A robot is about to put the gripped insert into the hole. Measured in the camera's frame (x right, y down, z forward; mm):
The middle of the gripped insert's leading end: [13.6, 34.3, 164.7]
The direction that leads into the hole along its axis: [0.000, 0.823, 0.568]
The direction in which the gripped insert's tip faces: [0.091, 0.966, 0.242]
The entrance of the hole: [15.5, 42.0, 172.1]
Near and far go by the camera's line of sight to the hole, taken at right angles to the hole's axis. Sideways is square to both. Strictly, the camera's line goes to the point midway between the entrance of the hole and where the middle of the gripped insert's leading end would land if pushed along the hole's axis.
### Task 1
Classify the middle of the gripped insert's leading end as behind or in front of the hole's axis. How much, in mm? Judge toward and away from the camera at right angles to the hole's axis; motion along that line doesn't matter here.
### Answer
in front, 1.9 mm

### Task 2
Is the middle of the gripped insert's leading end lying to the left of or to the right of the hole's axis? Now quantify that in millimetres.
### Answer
left, 1.8 mm

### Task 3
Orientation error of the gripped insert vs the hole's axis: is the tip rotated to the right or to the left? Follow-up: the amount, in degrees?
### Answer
right, 8°

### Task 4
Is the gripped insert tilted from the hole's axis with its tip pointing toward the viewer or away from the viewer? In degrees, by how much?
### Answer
toward, 20°
